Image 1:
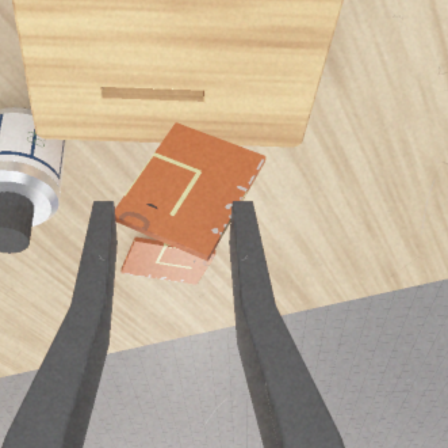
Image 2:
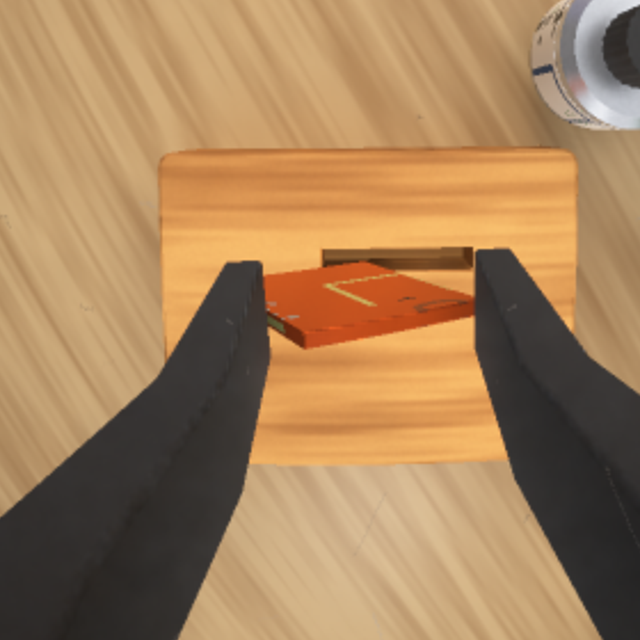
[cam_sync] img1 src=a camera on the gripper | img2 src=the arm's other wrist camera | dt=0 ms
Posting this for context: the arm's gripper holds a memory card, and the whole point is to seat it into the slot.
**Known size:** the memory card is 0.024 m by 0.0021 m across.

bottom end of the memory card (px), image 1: [220, 141]
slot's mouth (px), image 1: [153, 95]
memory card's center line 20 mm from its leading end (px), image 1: [183, 199]
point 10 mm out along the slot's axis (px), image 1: [152, 124]
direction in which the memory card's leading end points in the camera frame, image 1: [0.46, -0.72, 0.52]
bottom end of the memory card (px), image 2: [294, 277]
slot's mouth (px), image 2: [397, 259]
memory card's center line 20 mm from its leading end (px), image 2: [352, 303]
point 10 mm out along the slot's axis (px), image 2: [401, 270]
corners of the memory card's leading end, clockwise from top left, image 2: [218, 280], [363, 261], [364, 274], [219, 294]
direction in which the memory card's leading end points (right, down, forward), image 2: [-0.44, 0.01, 0.90]
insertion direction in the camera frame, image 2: [0.01, 0.01, 1.00]
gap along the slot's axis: 15 mm
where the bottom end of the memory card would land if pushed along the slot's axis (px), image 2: [300, 261]
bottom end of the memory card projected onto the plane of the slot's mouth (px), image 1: [218, 97]
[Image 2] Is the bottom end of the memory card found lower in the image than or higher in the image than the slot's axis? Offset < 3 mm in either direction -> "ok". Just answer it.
ok
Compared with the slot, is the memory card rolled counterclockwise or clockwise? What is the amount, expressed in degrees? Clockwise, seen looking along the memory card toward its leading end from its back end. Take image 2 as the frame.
2° counterclockwise
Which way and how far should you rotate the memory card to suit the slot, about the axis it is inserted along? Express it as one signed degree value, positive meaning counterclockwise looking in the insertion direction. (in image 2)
-2°
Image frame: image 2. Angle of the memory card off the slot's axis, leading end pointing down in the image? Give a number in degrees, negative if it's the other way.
0
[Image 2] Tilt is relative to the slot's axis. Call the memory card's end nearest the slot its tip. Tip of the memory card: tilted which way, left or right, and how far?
27° to the left
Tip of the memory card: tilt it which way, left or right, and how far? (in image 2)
27° to the right
